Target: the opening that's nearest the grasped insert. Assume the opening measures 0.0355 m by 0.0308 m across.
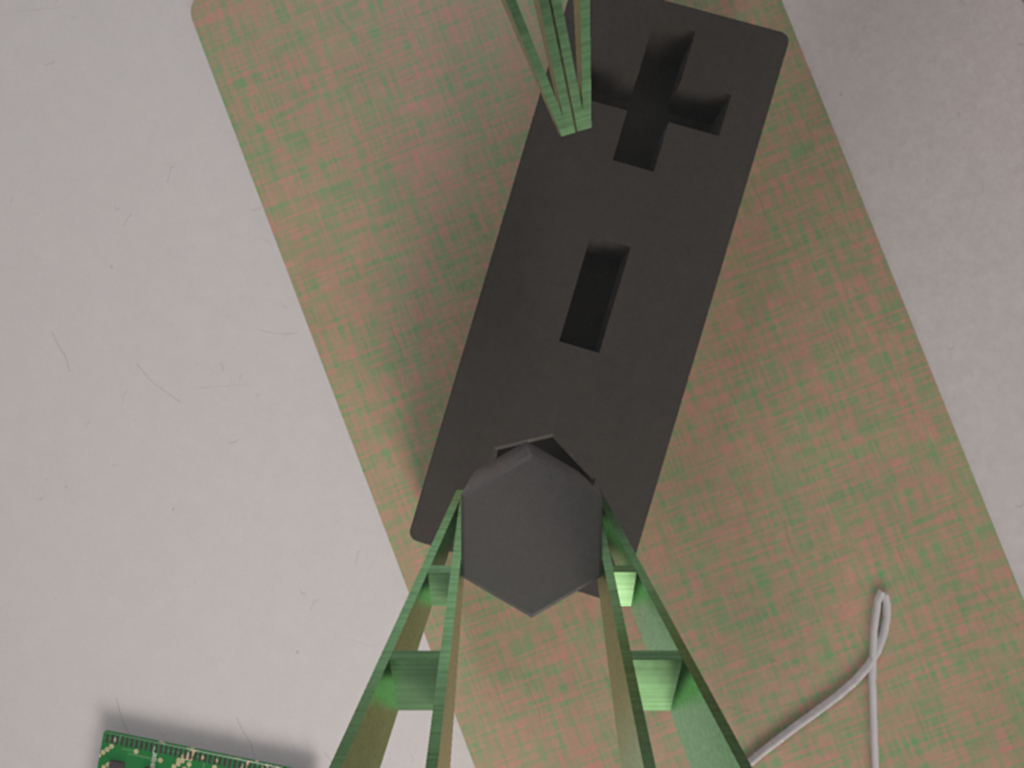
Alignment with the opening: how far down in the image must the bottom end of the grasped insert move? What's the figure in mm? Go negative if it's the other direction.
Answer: 3.1
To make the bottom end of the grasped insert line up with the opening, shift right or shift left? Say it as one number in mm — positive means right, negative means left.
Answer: 2.5
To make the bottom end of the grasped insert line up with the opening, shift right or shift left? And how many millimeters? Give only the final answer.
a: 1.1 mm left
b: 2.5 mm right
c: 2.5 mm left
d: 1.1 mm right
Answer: b
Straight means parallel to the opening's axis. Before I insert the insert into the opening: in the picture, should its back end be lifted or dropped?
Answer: Dropped
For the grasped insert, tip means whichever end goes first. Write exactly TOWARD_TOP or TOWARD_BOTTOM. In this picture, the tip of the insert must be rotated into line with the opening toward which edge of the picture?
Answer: TOWARD_TOP
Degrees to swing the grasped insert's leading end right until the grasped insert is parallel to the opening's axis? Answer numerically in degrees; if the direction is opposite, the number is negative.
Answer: 2
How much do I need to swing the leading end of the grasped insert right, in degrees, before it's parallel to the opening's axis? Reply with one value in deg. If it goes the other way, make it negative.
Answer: 2
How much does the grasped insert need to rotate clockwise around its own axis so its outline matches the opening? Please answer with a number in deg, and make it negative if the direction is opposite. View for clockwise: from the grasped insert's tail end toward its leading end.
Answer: 17
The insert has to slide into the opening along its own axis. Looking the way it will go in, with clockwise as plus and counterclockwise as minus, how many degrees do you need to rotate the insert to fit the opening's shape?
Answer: +17°
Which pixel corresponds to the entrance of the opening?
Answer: (535, 492)
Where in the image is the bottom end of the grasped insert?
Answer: (526, 500)
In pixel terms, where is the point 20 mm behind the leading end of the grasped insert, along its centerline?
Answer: (528, 514)
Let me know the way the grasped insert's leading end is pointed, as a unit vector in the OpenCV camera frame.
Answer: [0.00, 0.04, 1.00]
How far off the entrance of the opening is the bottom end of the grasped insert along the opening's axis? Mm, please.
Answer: Unclear when looking along the axis: roughly 19 to 39 mm. A side view would help.
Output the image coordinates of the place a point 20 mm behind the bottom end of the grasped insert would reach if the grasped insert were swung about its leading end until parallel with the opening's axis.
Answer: (525, 516)
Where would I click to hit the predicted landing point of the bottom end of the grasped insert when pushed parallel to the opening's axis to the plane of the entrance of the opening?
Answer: (527, 482)
